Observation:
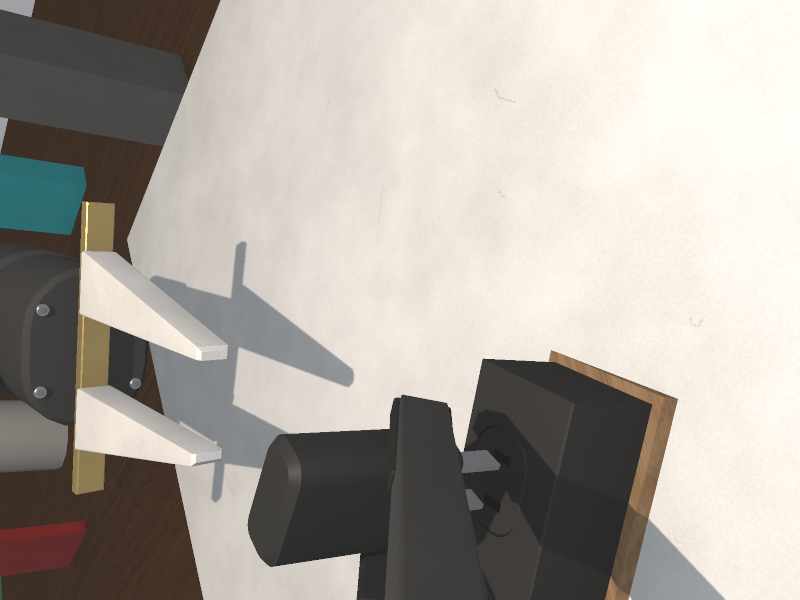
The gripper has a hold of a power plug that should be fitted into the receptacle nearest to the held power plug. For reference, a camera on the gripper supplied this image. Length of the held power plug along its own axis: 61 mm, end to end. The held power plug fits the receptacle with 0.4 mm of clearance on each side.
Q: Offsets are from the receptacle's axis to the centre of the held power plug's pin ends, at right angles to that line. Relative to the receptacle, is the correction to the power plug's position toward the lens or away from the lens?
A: Away from the lens
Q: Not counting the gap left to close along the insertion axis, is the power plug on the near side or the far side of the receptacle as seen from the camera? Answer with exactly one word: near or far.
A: near
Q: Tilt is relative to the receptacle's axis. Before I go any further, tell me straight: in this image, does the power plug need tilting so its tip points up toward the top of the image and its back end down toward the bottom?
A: No
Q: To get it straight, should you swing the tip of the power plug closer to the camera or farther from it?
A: closer
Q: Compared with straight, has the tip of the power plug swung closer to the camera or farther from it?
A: farther
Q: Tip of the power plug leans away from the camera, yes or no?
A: Yes
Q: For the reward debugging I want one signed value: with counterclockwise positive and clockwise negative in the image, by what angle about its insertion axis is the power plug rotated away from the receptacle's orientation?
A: -15°
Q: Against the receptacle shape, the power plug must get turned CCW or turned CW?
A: CCW
